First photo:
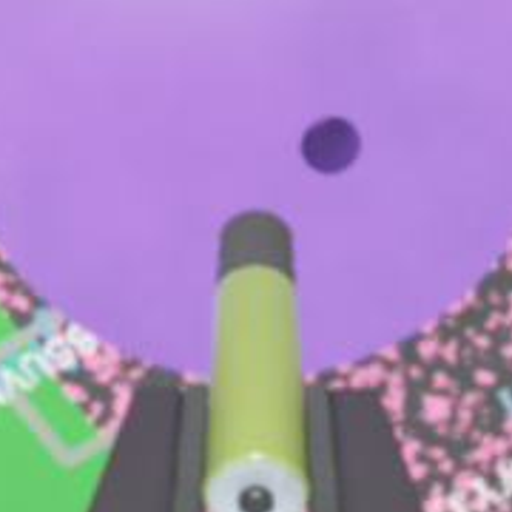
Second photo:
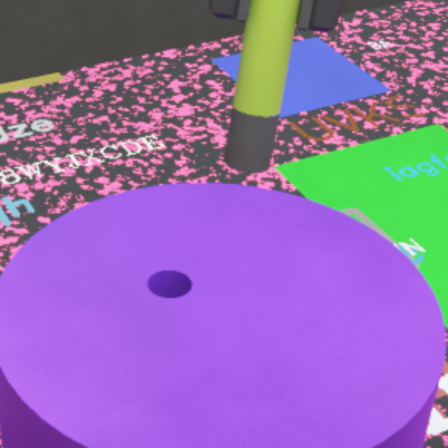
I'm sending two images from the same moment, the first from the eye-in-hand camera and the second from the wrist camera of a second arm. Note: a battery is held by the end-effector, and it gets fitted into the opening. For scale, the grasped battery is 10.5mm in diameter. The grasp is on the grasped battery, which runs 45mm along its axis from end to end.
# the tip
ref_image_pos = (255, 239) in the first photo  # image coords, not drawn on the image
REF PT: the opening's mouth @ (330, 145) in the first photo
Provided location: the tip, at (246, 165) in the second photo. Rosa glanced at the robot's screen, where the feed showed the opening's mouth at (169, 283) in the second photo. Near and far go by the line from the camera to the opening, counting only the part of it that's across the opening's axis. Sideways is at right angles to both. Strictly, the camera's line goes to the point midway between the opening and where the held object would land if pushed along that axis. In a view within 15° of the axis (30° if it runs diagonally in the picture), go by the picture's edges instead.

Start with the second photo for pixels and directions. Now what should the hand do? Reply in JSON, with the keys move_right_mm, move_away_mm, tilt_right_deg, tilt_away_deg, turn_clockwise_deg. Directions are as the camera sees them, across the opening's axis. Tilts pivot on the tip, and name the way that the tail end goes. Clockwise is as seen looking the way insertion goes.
{"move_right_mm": -16.3, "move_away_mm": -2.6, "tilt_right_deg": -5, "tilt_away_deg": -11, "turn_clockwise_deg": 0}
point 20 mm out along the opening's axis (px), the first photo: (352, 184)
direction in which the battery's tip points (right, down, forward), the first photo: [0.00, -0.45, 0.89]
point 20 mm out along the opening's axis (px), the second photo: (171, 216)
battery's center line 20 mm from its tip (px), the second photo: (261, 79)
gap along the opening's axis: 33.3 mm
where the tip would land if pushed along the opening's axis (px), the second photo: (236, 281)
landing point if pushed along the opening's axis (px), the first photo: (239, 163)
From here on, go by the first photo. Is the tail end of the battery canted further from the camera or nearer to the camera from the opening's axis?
further
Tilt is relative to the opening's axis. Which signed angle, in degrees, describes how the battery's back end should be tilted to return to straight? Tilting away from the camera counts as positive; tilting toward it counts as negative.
-9°
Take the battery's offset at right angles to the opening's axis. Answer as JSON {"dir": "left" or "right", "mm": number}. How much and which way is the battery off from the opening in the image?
{"dir": "left", "mm": 16.3}
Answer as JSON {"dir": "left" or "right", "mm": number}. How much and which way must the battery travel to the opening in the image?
{"dir": "right", "mm": 16.3}
